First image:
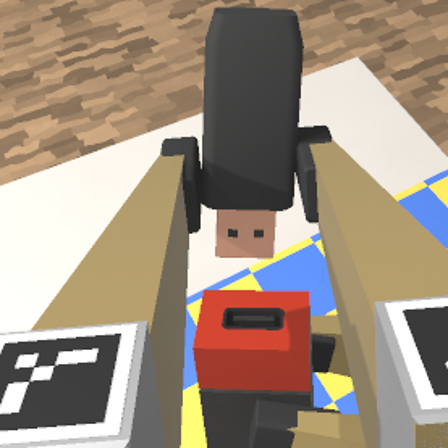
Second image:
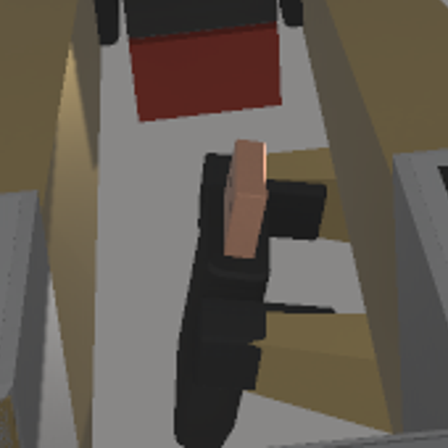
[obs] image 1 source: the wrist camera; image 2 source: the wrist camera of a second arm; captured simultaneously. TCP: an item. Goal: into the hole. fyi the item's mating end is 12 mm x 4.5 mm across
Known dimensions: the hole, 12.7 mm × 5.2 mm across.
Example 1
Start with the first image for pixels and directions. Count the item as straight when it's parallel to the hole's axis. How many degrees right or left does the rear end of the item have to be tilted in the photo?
7° left.

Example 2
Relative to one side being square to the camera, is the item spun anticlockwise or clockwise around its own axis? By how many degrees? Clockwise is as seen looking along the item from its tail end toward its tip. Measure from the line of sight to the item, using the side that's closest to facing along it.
3° anticlockwise

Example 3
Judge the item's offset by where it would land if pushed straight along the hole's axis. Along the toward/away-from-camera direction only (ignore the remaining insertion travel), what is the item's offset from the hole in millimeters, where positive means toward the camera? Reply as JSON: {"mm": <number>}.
{"mm": 5.8}

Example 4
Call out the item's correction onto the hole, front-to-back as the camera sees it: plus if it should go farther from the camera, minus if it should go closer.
+5.8 mm

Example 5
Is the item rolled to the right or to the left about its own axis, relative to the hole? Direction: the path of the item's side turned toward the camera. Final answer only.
Right

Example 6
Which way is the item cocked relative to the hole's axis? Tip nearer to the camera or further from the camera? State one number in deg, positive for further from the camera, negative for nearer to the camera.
-12

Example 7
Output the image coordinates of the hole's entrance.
(253, 318)

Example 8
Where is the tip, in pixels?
(244, 253)

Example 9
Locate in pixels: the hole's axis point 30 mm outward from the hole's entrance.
(243, 215)

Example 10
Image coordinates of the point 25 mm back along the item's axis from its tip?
(249, 140)

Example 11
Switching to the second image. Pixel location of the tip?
(251, 166)

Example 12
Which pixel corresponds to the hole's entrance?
(200, 44)

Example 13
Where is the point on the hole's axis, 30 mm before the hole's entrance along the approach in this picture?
(213, 195)

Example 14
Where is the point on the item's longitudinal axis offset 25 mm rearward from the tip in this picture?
(224, 291)

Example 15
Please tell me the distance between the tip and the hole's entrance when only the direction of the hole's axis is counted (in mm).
24.7

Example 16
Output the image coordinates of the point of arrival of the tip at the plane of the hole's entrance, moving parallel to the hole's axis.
(243, 40)

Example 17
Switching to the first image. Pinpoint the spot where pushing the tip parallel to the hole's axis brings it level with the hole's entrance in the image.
(252, 338)
